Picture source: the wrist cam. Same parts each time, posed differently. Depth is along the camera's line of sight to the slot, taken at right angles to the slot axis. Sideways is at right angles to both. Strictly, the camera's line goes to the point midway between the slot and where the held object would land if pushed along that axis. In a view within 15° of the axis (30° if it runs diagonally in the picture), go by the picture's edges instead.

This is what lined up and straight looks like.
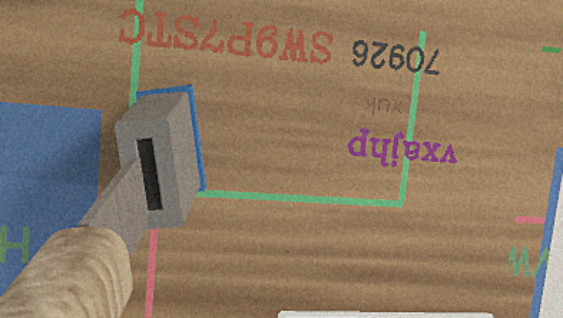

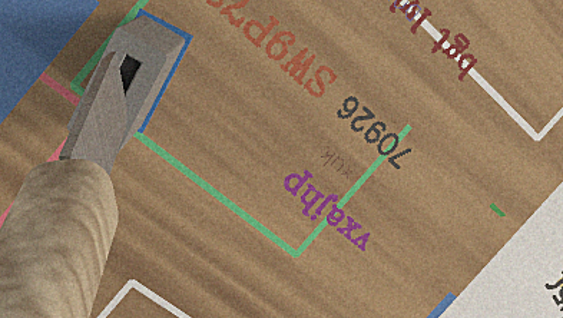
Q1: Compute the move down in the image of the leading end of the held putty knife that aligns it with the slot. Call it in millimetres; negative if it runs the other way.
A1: +3.2
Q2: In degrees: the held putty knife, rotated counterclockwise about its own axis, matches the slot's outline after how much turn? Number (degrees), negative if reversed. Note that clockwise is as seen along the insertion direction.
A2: -35
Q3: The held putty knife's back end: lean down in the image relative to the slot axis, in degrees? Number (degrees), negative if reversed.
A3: +12
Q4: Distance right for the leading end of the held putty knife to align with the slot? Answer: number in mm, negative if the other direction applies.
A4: -1.9
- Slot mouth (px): (116, 92)
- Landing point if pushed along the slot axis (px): (124, 77)
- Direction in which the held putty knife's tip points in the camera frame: [-0.06, -0.52, 0.85]
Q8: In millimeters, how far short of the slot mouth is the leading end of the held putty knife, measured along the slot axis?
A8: Can't tell exactly when looking along the axis: about 0 to 25 mm. A side view would help.

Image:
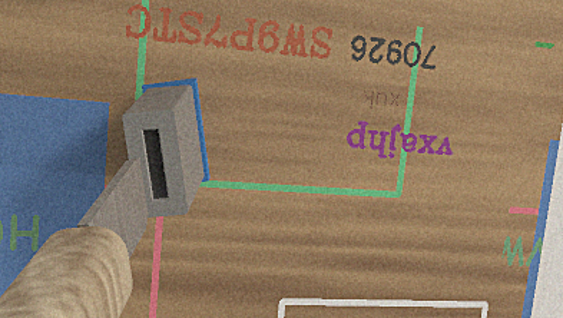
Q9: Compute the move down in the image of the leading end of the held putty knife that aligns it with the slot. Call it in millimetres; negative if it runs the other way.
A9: 0.0
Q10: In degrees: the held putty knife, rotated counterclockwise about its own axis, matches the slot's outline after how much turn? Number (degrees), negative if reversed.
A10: 0
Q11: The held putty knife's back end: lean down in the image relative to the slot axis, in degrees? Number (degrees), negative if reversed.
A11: 0
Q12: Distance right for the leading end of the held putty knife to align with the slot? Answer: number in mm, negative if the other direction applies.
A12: 0.0
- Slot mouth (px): (155, 164)
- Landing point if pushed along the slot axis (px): (155, 164)
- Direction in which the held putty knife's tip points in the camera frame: [-0.05, -0.36, 0.93]
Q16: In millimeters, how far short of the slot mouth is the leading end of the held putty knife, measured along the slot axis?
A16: Can't tell exactly when looking along the axis: about 12 to 43 mm. A side view would help.

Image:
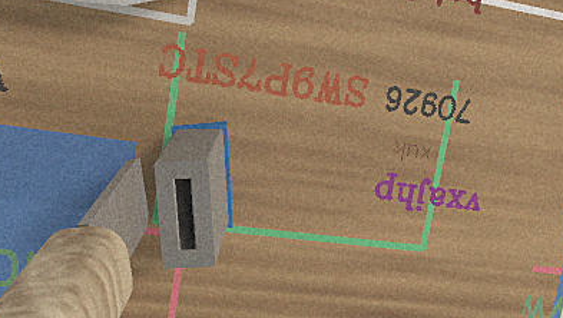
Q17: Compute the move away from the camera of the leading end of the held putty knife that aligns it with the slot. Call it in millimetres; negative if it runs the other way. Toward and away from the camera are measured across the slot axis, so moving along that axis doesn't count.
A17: +3.5
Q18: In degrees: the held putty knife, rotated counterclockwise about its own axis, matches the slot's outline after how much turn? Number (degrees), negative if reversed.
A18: -4
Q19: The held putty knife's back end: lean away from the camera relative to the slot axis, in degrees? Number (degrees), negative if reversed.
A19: 0
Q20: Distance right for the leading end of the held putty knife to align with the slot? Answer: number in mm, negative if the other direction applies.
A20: +11.3
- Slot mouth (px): (185, 215)
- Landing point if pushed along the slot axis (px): (147, 177)
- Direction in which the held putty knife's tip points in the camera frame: [-0.04, -0.36, 0.93]
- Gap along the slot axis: 8.5 mm

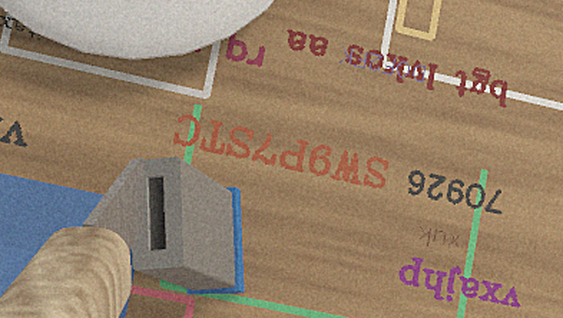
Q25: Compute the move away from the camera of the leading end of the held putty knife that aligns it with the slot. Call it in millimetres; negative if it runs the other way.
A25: -2.3
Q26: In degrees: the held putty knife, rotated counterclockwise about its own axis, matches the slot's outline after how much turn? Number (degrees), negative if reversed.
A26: +7
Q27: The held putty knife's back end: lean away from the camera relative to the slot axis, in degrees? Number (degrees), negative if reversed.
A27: -23
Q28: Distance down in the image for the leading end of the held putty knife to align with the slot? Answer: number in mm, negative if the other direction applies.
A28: +3.9
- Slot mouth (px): (156, 213)
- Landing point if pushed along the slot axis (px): (155, 193)
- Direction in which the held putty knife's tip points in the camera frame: [-0.04, -0.36, 0.93]
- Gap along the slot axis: 8.3 mm
